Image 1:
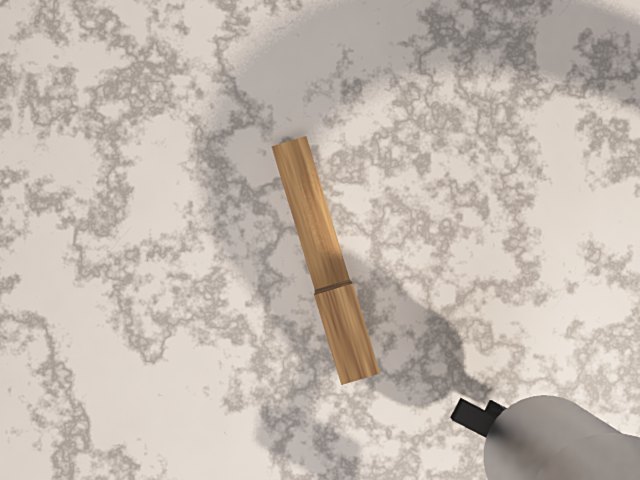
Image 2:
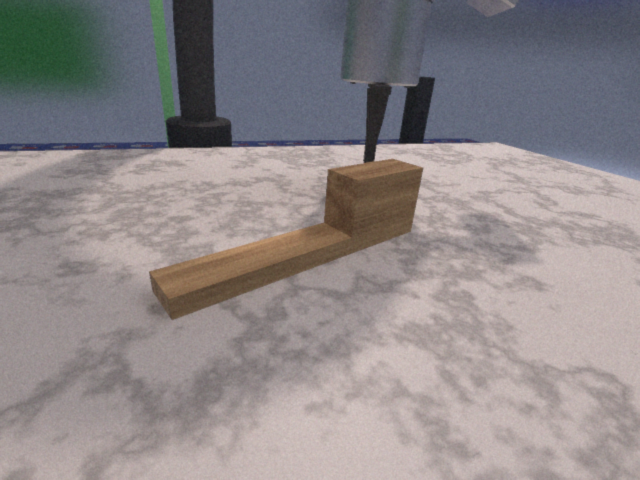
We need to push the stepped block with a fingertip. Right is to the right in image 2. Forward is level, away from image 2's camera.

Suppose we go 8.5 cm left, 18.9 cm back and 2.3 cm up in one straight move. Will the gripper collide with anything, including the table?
No
